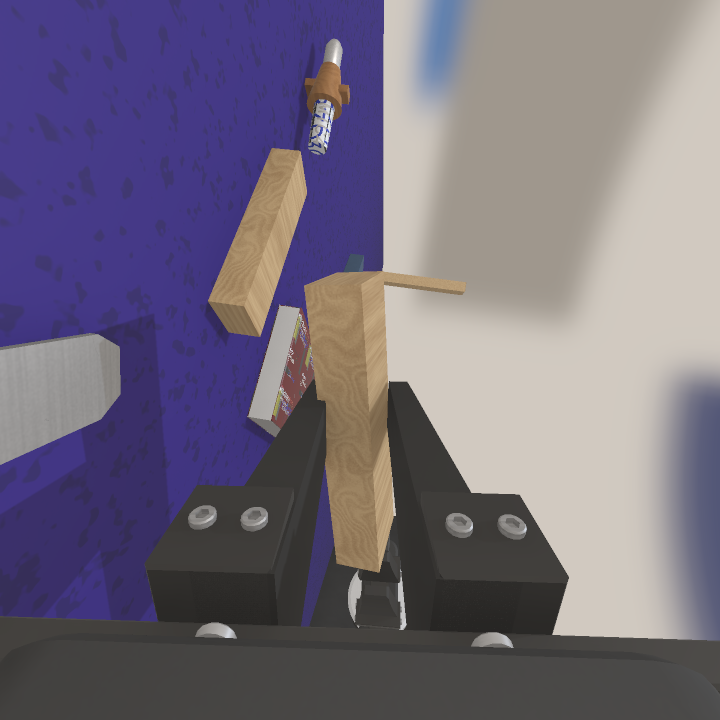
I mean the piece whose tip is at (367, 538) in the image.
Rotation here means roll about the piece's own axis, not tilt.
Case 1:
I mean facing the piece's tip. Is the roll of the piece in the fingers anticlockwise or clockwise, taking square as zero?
Anticlockwise
